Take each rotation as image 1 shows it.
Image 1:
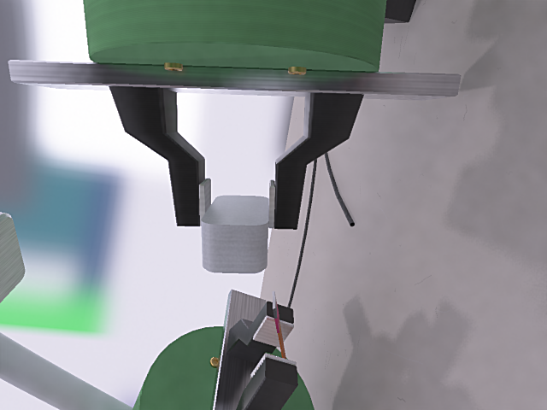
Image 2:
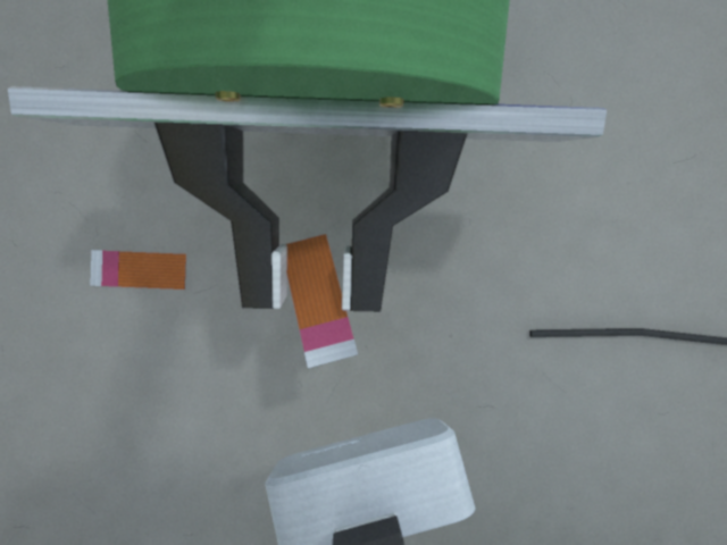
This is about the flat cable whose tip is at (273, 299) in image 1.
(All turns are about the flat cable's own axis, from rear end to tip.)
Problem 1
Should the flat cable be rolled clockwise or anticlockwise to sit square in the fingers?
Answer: clockwise
